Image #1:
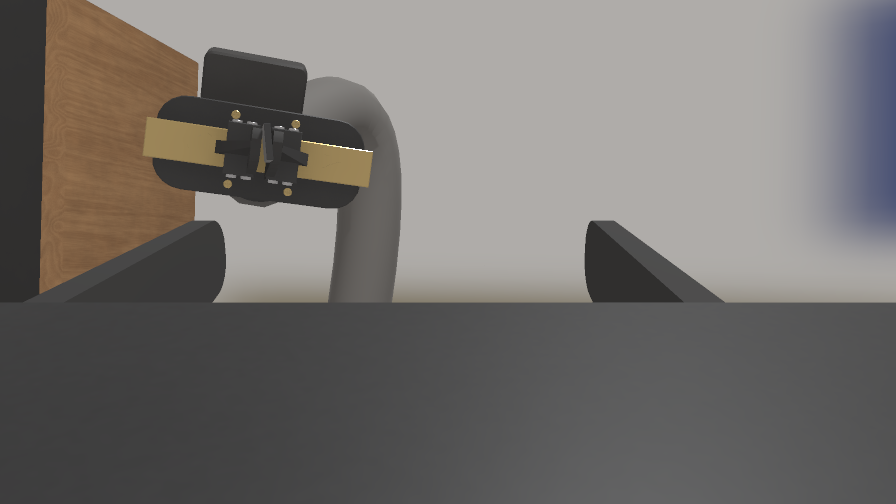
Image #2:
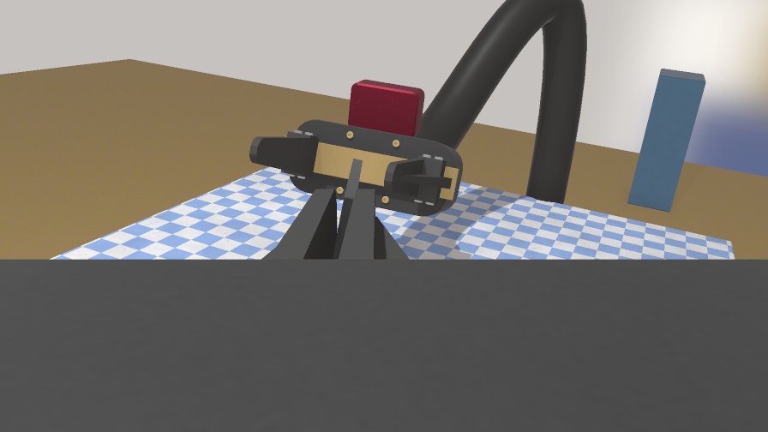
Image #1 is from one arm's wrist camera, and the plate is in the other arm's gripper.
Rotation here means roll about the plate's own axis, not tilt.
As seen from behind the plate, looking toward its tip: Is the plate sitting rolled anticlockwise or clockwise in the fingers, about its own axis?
Clockwise
